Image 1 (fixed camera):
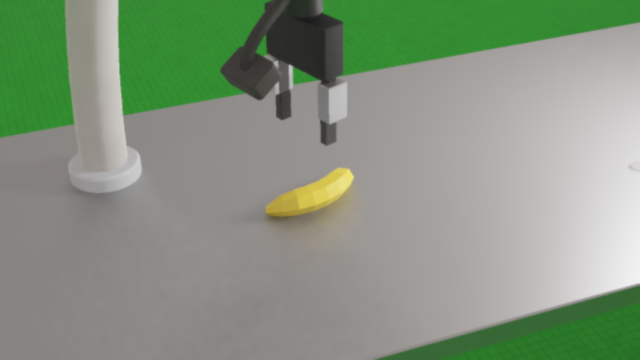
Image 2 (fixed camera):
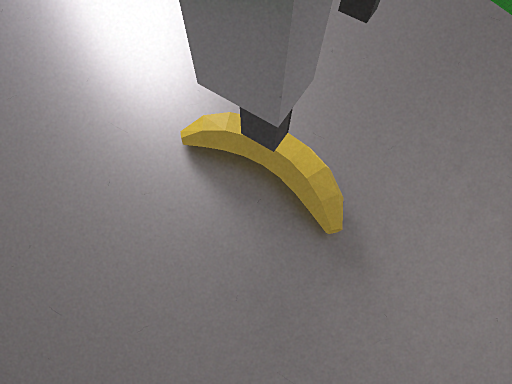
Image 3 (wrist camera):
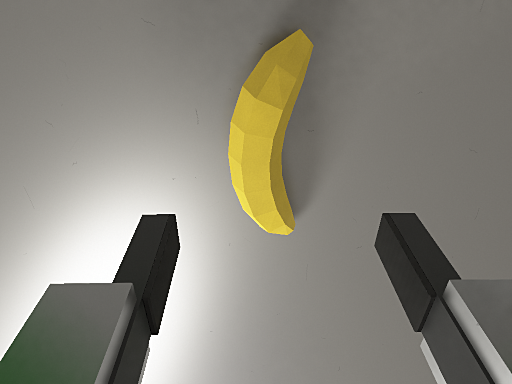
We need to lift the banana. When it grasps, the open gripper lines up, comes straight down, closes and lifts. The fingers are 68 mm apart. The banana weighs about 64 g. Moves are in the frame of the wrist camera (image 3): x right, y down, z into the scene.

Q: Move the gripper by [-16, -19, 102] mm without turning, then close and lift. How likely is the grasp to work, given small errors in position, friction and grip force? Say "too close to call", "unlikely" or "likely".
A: likely

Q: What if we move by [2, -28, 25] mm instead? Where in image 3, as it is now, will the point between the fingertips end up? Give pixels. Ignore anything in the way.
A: [278, 155]

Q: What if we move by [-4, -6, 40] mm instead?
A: [264, 206]
